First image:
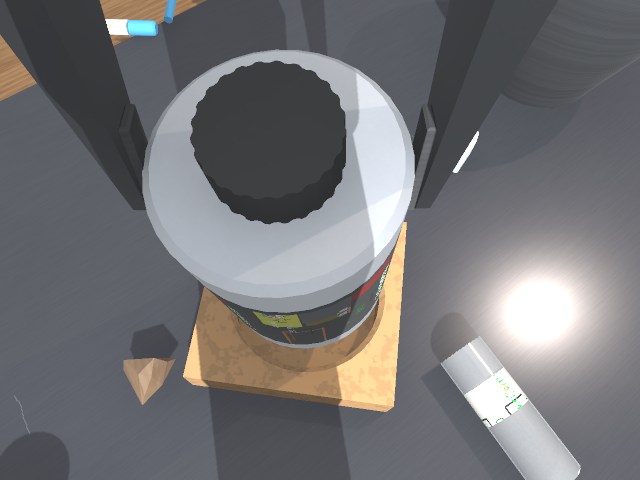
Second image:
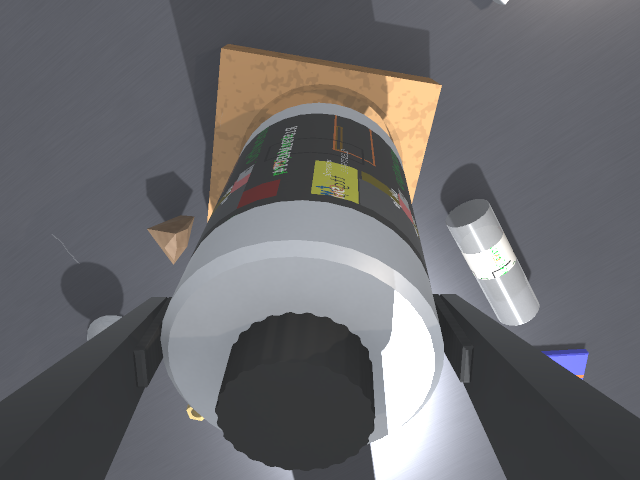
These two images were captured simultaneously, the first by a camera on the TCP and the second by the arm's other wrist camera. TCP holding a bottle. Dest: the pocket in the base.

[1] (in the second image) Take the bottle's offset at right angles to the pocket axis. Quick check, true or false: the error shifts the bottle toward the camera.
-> True
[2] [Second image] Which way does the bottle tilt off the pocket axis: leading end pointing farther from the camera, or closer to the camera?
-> Closer
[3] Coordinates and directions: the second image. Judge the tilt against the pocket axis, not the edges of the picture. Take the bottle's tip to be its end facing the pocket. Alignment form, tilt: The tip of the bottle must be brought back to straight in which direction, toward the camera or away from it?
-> The tip must be brought back 5° away from the camera.
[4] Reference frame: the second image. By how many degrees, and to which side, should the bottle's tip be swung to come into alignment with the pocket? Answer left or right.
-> 5 degrees, left
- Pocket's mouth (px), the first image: (307, 292)
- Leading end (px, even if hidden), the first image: (305, 269)
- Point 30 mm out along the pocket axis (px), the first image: (308, 263)
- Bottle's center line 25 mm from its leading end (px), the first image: (299, 248)
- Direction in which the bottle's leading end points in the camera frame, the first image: [0.04, 0.31, 0.95]
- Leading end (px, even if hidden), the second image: (320, 183)
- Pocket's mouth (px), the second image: (321, 169)
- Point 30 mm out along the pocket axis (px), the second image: (324, 198)
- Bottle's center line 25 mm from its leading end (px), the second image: (316, 220)
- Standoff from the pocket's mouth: 2.03 cm
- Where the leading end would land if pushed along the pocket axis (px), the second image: (318, 165)
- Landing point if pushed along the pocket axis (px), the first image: (304, 289)
